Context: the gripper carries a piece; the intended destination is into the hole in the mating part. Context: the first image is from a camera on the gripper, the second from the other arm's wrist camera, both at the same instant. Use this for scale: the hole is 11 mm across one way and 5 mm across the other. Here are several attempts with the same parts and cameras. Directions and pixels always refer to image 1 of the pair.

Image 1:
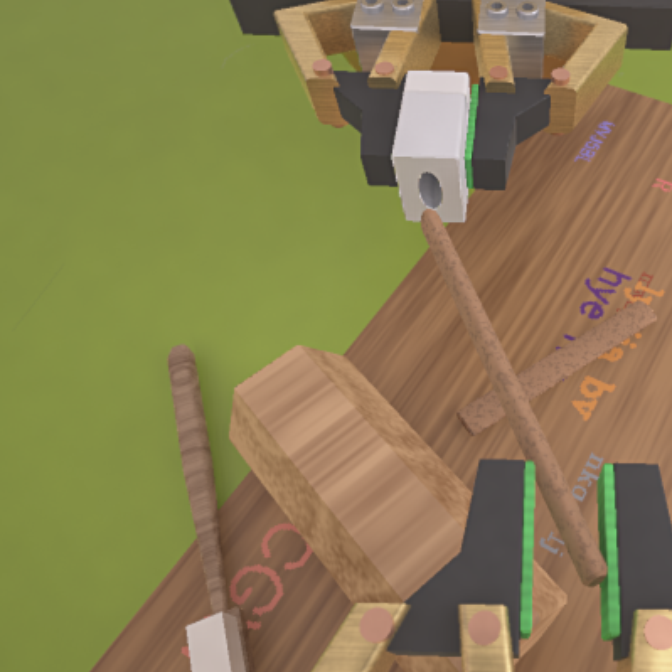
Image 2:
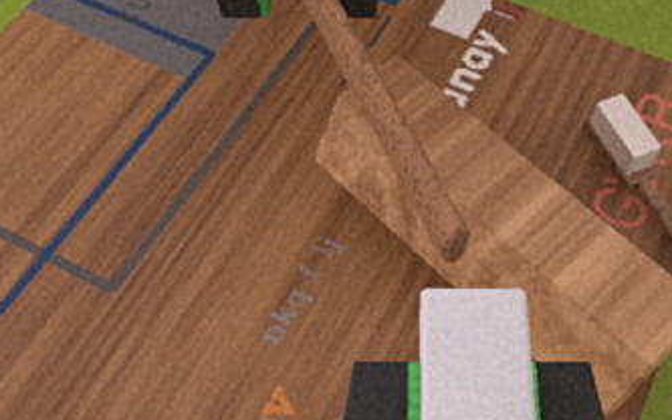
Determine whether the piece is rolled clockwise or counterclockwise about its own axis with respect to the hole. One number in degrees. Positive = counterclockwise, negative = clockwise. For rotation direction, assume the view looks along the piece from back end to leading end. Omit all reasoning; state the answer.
4.6
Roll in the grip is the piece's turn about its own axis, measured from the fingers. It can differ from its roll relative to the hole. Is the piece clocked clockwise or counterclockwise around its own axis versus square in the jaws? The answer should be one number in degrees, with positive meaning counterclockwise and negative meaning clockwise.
4.7
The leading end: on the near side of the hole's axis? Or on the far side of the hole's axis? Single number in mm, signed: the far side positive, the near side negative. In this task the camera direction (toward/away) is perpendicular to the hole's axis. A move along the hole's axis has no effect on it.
-2
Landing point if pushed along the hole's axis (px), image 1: (435, 186)

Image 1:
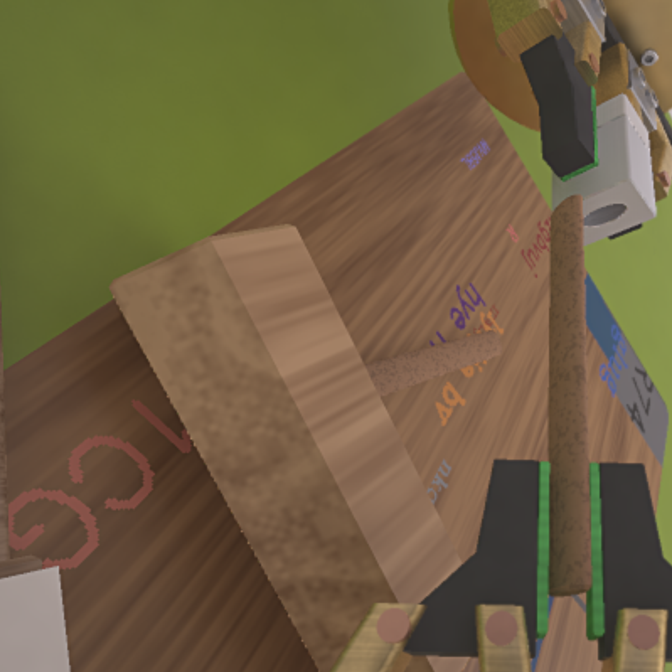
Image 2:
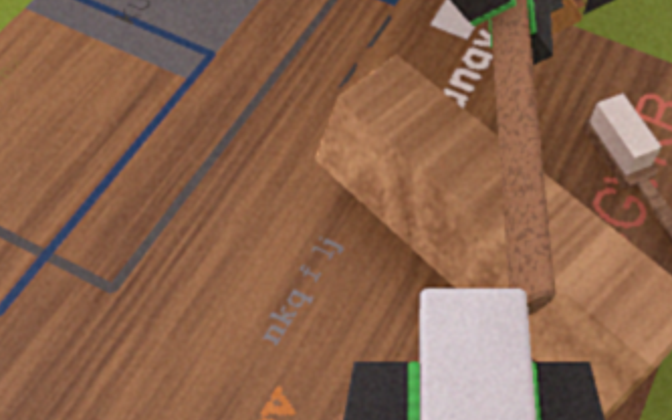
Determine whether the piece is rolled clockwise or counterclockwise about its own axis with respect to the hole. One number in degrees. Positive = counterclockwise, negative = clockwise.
25.0
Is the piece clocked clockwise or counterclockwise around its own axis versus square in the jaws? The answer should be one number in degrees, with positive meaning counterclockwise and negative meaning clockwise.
-29.7
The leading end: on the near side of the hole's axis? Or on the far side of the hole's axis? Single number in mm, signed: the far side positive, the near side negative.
-7
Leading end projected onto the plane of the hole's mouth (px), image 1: (566, 195)

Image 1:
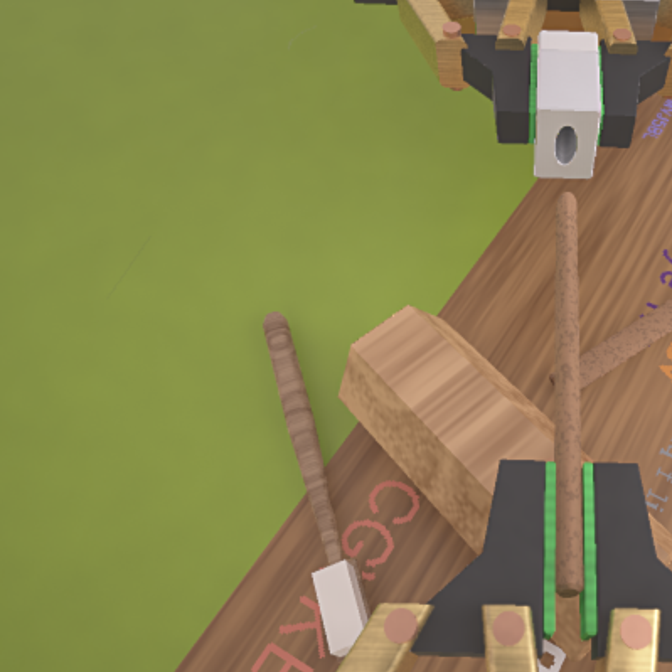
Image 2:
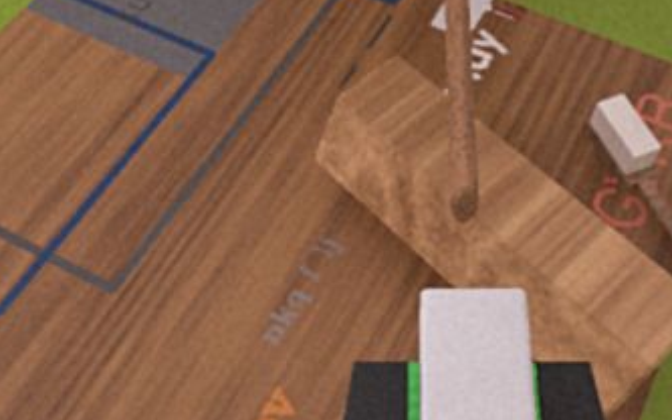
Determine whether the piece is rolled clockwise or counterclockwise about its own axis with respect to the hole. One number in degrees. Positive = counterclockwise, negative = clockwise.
0.0
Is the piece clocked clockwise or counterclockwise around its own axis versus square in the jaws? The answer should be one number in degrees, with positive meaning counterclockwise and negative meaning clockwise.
0.0
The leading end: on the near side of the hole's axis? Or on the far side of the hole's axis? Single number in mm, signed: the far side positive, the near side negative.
0
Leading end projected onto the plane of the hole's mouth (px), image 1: (565, 146)

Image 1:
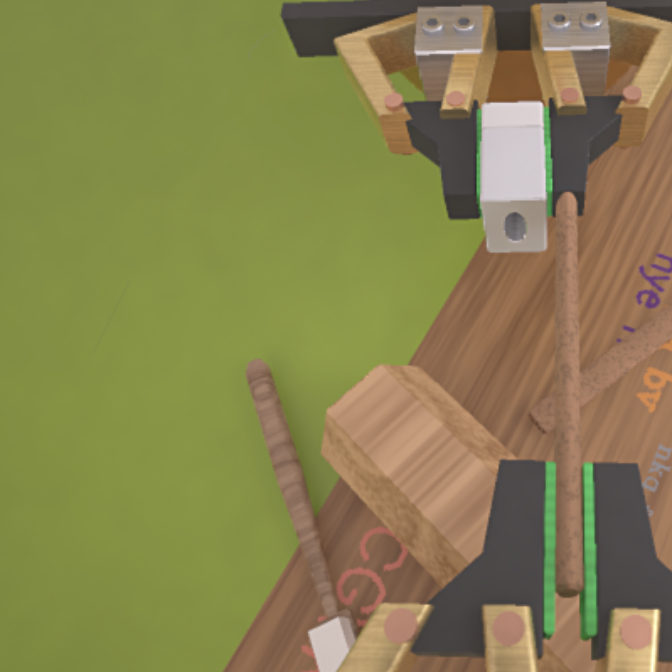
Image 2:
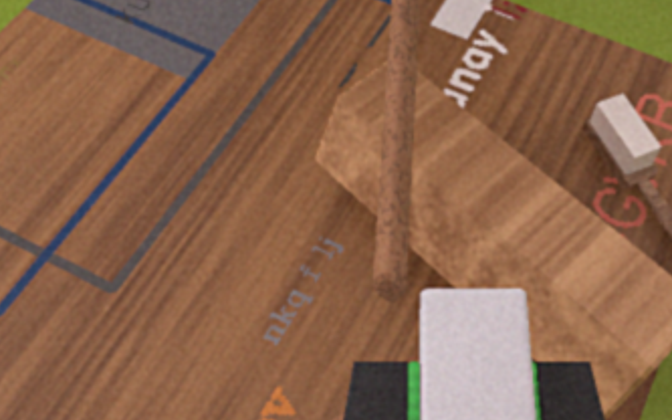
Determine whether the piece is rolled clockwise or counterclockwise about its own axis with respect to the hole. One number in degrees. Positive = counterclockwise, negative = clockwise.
-2.5
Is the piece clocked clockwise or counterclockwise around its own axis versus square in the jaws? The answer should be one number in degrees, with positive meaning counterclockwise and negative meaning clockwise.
0.0
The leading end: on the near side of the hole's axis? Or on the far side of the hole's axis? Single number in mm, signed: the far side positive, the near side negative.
-8
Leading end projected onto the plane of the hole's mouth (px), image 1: (566, 205)

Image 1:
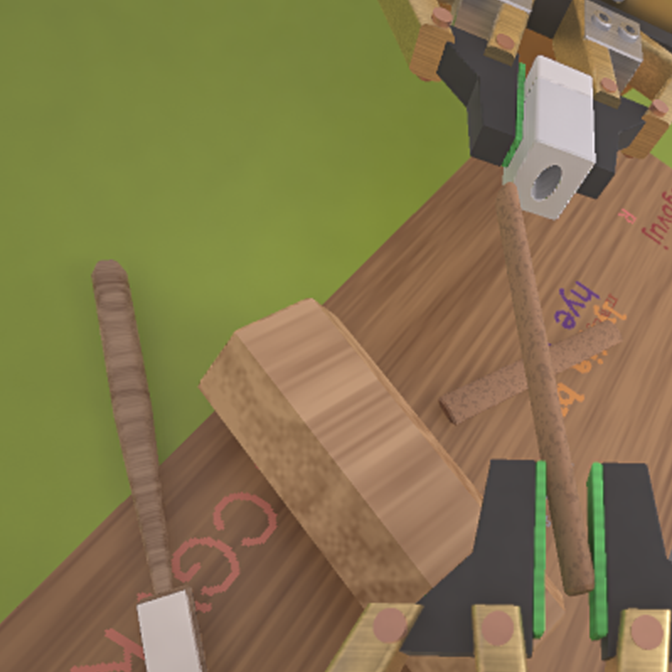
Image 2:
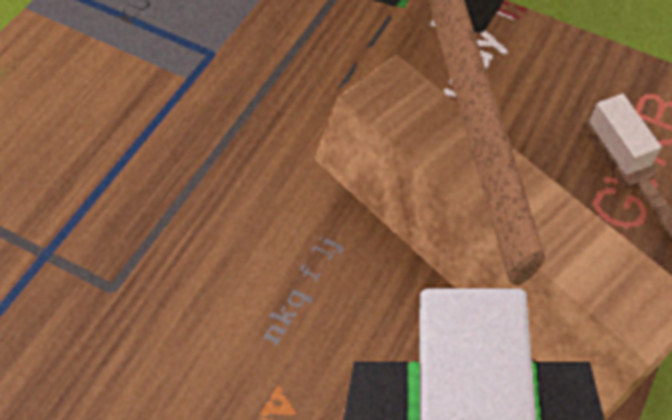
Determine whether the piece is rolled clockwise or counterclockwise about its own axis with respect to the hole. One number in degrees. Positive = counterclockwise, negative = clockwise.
13.4
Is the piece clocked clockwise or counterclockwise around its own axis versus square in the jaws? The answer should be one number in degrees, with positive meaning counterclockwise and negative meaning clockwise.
-8.9
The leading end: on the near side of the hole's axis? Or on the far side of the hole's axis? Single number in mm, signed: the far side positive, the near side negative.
-3
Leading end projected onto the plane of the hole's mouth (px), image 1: (507, 171)
